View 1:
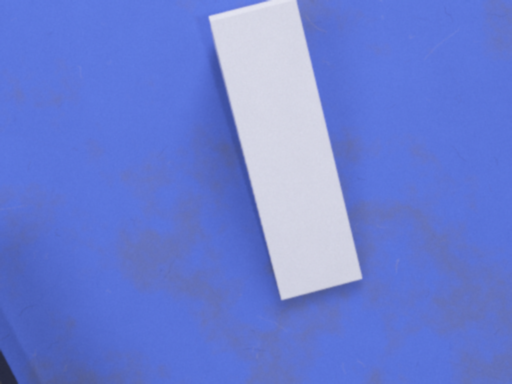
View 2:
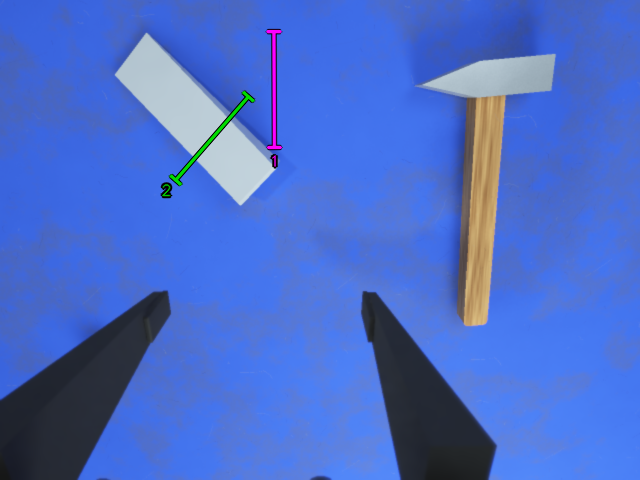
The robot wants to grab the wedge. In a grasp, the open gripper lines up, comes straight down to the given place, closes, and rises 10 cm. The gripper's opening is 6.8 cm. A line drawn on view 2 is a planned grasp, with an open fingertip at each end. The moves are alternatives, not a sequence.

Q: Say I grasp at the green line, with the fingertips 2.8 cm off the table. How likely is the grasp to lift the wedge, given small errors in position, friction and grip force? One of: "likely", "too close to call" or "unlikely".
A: unlikely

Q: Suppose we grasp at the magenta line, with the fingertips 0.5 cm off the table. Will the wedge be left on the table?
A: Yes
